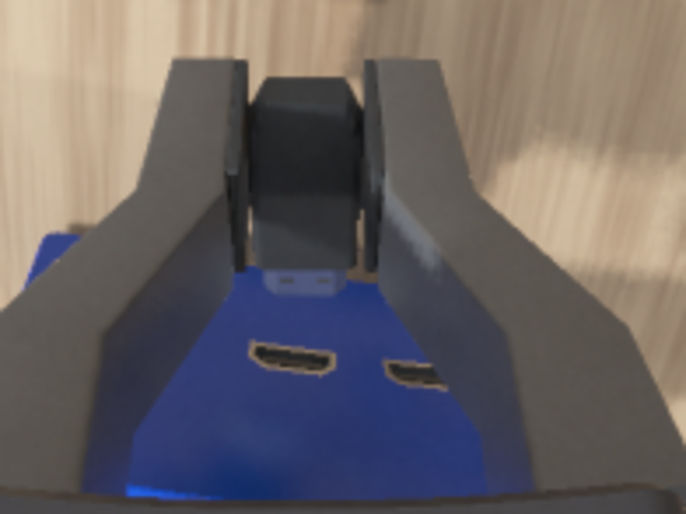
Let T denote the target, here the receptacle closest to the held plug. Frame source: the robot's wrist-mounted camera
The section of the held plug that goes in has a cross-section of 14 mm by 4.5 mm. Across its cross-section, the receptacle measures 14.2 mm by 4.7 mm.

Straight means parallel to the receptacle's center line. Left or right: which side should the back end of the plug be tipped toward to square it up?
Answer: Right

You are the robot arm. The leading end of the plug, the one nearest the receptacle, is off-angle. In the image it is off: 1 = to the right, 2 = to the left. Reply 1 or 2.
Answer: 1

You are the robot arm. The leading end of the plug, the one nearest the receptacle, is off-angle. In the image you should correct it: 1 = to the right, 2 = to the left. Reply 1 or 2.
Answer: 2

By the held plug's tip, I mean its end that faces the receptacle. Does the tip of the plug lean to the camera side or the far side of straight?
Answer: It leans to the far side, by 14°.
